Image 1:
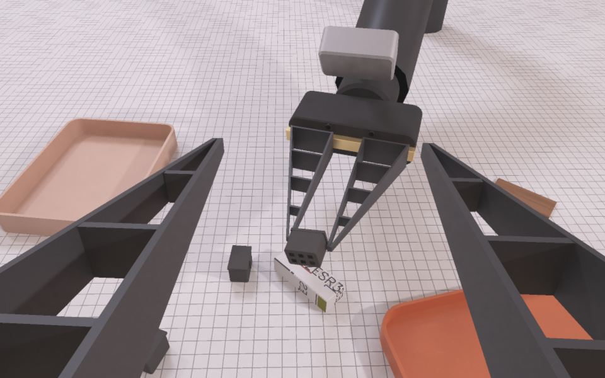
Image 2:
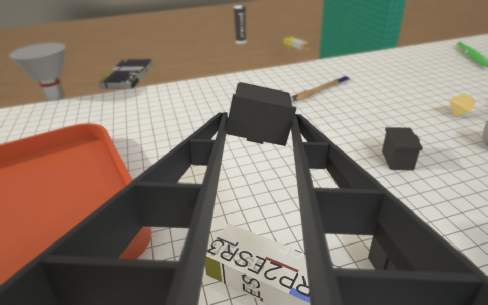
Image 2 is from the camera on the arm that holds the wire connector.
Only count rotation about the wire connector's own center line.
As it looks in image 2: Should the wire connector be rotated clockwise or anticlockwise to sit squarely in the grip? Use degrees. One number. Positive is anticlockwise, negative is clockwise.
11

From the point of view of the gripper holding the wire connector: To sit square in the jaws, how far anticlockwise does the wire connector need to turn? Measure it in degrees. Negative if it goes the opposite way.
11

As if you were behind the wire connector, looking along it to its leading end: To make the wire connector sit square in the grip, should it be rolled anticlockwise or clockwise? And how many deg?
11° anticlockwise

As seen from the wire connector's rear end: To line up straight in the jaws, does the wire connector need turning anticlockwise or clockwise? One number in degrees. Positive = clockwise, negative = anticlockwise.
-11
